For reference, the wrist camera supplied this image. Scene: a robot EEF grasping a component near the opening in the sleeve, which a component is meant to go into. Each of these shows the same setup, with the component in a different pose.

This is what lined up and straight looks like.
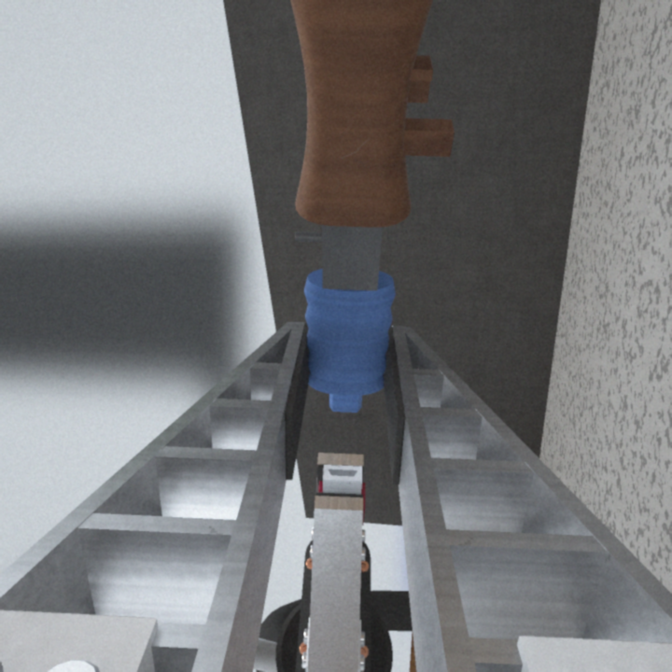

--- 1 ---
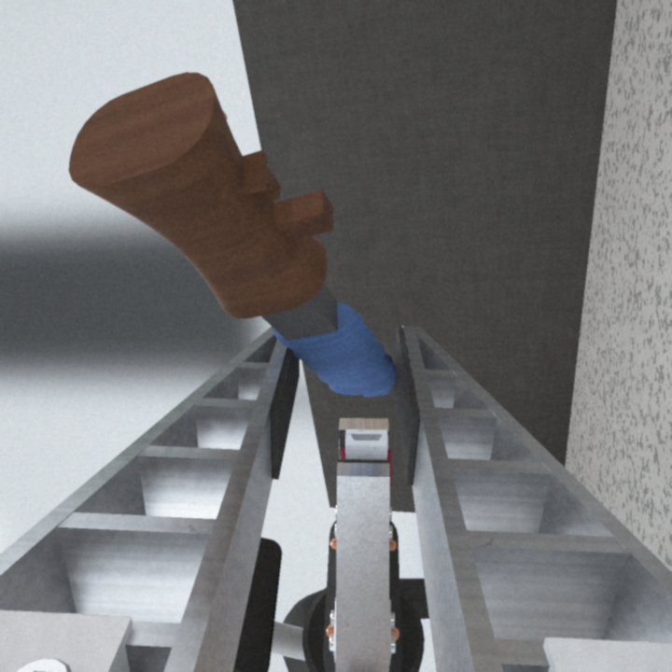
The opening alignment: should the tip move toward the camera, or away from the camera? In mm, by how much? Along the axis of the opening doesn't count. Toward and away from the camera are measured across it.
Toward, 4.7 mm

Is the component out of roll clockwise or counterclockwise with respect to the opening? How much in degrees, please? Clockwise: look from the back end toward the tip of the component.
0 degrees

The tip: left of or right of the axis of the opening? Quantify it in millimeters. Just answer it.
Right, 2.5 mm

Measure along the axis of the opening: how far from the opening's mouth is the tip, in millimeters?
12.8 mm

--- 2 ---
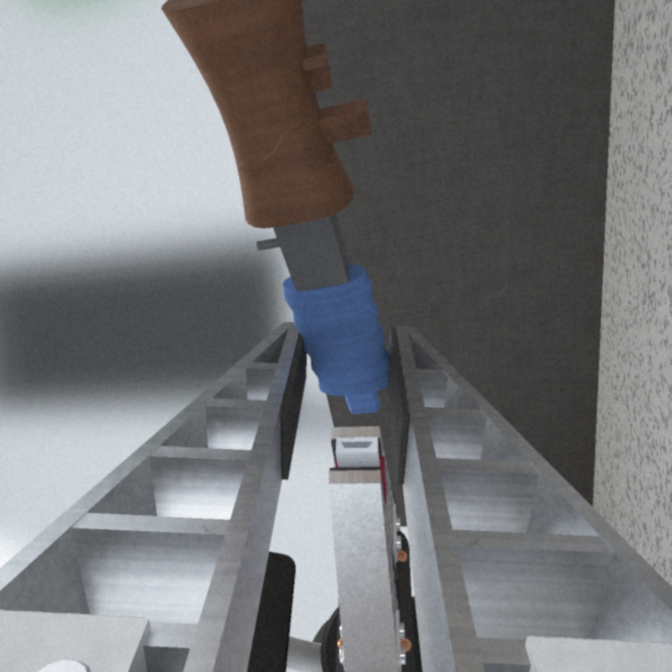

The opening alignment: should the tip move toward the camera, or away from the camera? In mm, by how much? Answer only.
Away, 1.6 mm

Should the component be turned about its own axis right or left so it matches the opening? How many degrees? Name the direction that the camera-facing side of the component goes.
0 degrees

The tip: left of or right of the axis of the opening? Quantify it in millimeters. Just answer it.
Right, 3.1 mm

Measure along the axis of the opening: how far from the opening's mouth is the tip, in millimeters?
16.2 mm

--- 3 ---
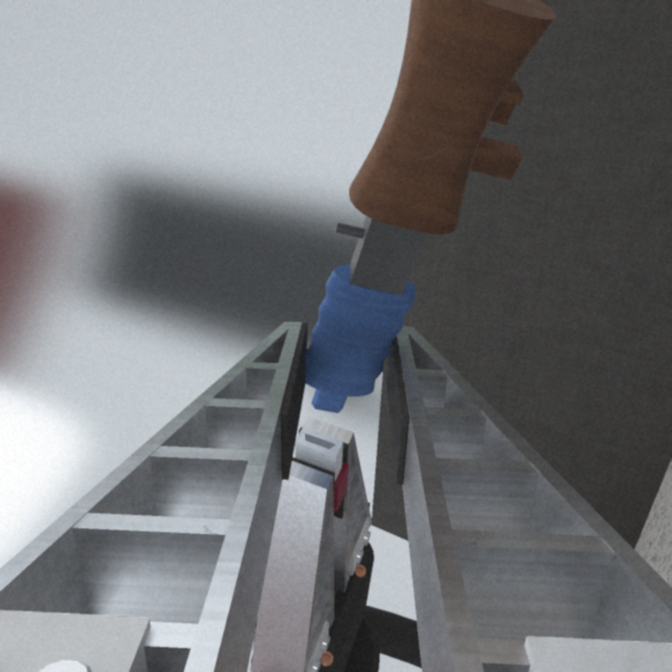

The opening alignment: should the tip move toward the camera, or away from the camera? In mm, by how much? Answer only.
Toward, 4.3 mm

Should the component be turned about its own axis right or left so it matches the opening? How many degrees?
Left, 20 degrees

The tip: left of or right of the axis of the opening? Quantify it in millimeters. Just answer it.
Right, 1.7 mm

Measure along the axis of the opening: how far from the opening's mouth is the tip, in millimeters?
7.7 mm

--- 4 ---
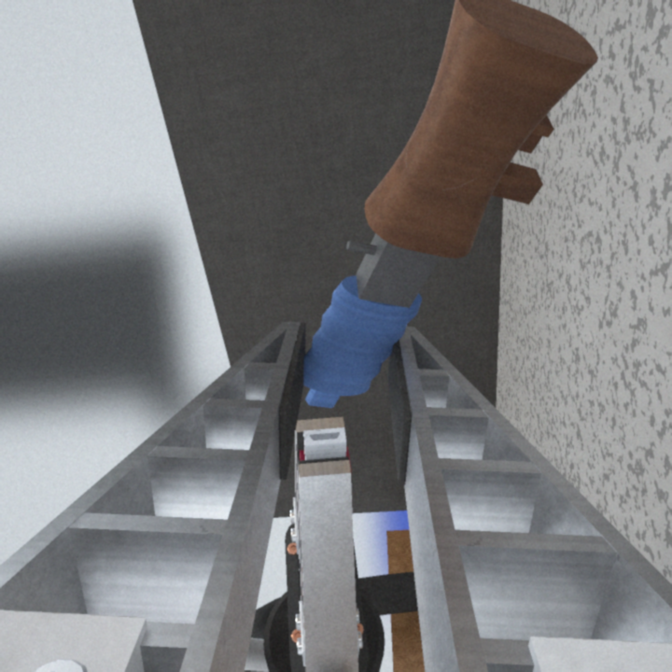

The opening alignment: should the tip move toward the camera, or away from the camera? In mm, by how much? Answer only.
Away, 0.9 mm

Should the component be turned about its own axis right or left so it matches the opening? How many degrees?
Right, 2 degrees

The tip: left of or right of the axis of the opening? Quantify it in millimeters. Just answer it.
Left, 1.0 mm

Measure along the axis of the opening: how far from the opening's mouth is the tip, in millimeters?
15.4 mm

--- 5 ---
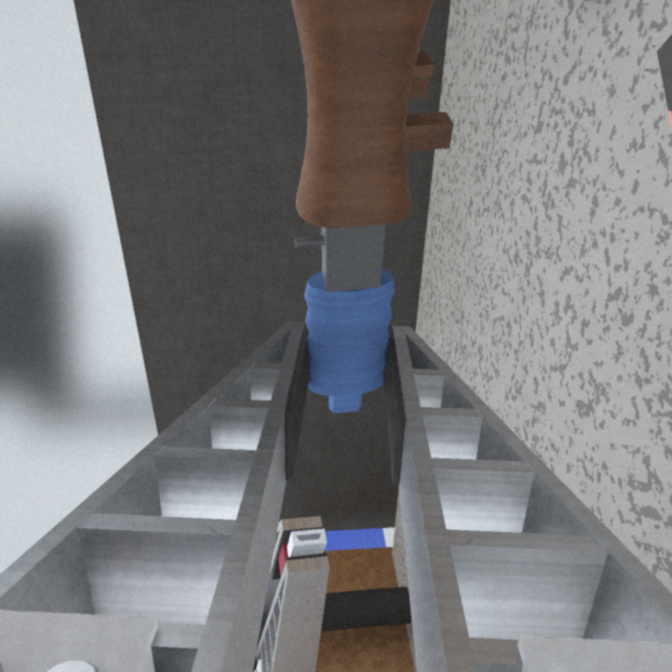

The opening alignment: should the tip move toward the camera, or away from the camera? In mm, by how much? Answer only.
Toward, 1.5 mm

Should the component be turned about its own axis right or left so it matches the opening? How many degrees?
Right, 3 degrees

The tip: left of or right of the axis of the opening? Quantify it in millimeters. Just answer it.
Left, 0.9 mm

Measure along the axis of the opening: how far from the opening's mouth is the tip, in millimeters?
65.9 mm
